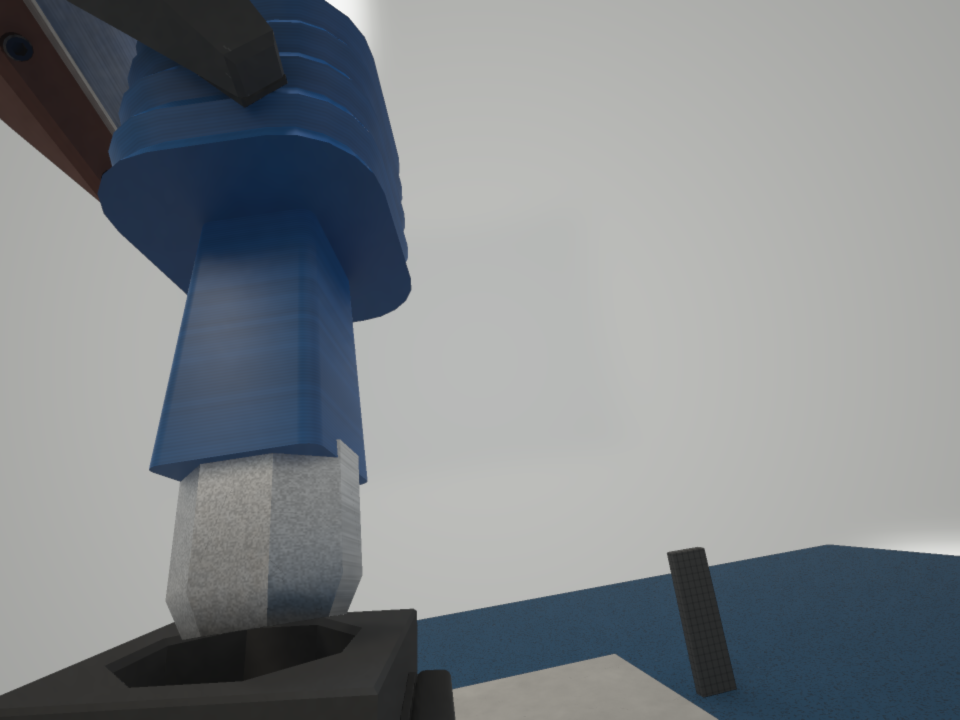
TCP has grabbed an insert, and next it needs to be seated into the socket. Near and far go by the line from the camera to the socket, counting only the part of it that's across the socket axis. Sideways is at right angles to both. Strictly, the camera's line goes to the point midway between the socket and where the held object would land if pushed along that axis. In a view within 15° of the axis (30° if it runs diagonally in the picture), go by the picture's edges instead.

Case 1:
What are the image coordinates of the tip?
(269, 626)

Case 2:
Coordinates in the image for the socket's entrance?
(245, 644)

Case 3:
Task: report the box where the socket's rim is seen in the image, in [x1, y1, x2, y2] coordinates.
[117, 619, 352, 683]

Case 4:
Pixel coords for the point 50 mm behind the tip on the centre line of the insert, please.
(280, 334)

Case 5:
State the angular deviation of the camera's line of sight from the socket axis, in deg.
77 deg

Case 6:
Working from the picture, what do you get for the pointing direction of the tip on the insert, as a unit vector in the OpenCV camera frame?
[0.14, 0.89, -0.43]

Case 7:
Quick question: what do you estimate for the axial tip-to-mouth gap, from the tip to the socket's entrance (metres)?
0.002 m

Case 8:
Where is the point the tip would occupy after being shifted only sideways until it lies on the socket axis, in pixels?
(246, 627)

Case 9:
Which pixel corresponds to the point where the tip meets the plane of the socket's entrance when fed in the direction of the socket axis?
(267, 643)

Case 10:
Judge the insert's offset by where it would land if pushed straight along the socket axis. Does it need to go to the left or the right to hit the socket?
left

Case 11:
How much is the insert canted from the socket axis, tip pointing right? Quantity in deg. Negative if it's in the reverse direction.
+1

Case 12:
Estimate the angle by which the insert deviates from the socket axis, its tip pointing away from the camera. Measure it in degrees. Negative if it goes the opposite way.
-11

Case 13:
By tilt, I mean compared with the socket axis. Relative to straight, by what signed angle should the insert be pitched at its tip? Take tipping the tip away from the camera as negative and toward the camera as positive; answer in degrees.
-11°
